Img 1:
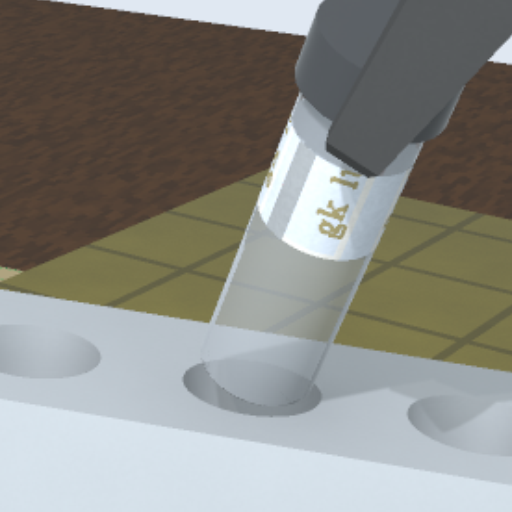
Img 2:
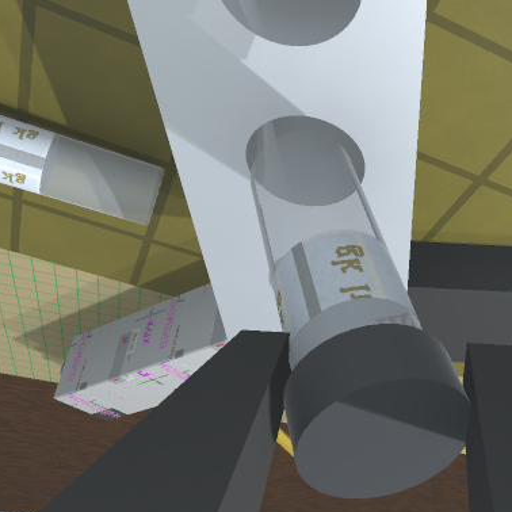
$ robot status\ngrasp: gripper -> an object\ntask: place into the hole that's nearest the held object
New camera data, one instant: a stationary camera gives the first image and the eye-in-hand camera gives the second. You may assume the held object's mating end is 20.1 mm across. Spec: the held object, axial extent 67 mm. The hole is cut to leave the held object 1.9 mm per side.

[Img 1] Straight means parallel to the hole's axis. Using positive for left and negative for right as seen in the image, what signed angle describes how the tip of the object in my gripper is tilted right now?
11°

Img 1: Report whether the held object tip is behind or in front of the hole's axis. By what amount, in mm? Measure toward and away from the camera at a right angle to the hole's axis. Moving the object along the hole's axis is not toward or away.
0.4 mm behind

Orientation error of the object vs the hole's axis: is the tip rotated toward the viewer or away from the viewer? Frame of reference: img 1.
Away

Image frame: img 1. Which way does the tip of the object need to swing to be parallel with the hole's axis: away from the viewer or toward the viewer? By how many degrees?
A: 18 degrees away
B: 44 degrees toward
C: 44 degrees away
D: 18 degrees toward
D
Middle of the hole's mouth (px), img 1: (252, 387)
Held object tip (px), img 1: (255, 368)
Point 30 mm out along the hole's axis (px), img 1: (277, 219)
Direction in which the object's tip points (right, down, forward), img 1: [-0.25, 0.70, 0.66]
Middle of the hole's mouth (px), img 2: (305, 164)
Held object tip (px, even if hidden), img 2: (301, 175)
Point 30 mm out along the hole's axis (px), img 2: (284, 281)
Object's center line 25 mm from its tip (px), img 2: (325, 250)
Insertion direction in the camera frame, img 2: [0.04, -0.82, 0.58]
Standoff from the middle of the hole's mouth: 3.4 mm
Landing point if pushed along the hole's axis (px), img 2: (303, 163)
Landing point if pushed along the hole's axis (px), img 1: (253, 386)
